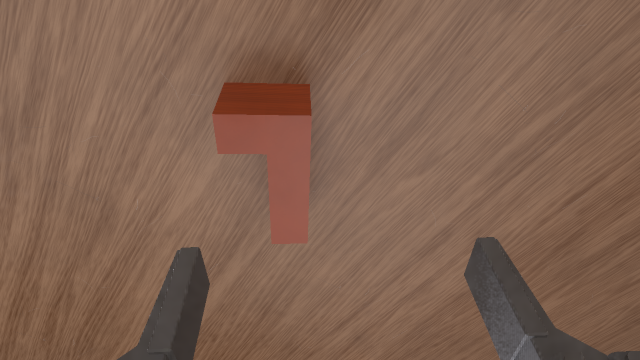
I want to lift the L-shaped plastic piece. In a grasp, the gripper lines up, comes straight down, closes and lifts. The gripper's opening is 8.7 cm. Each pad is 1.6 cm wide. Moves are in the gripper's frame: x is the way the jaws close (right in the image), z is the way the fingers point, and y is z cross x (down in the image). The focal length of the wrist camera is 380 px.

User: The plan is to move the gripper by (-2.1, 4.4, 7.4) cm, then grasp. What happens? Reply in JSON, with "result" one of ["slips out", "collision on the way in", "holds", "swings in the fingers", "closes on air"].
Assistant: {"result": "holds"}
